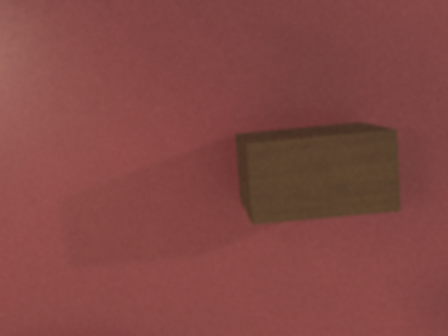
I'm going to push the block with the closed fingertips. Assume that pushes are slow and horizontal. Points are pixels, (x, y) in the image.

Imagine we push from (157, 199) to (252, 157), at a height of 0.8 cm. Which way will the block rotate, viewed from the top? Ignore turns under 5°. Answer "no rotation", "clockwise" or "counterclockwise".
clockwise
